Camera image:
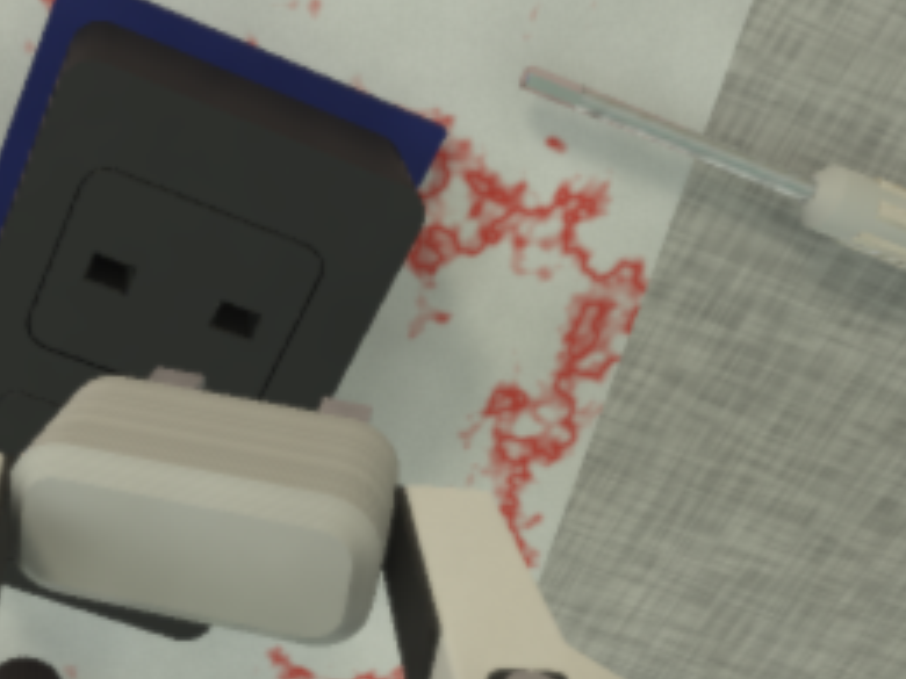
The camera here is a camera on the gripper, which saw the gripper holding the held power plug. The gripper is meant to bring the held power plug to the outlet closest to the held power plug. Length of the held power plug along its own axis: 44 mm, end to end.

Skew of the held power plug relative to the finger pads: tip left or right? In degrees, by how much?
Right, 14 degrees
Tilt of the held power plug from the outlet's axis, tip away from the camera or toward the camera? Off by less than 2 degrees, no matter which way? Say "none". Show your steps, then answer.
Tip at [262, 399]
30 mm back along its center line: [211, 498]
If it were straight, that would be at [278, 529]
The difference has a component of 29.0 px toward the camera
At about 7.68 px/mm, that's 29.0 / 7.68 = 3.8 mm
Its back end leans asin(3.8 / 30) = 7° that way, so its tip points away from the camera
Final answer: Away
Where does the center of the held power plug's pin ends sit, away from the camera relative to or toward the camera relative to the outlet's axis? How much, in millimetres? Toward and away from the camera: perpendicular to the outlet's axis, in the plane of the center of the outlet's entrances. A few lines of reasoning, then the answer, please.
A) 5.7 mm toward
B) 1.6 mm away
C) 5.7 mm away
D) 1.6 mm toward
Tip at [262, 399], outlet at [173, 297]
Gap along the axis ≈ 46.6 mm
Pushed straight in, it lands at [245, 260]
Its miss has a component of 32.5 px toward the camera
Scale that way ≈ 5.73 px/mm
Offset = 32.5 / 5.73 = 5.7 mm
Final answer: A
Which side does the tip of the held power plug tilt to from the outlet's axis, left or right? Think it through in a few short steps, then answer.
Tip at [262, 399]
30 mm back along its center line: [211, 498]
If it were straight, that would be at [278, 529]
The difference has a component of 65.9 px left
At about 9.19 px/mm, that's 65.9 / 9.19 = 7.2 mm
Its back end leans asin(7.2 / 30) = 14° that way, so its tip points right
Final answer: Right
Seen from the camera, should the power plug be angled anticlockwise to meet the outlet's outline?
No
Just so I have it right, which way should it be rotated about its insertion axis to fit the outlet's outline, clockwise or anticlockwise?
Clockwise
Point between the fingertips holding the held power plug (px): [202, 510]
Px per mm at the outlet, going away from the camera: 5.7
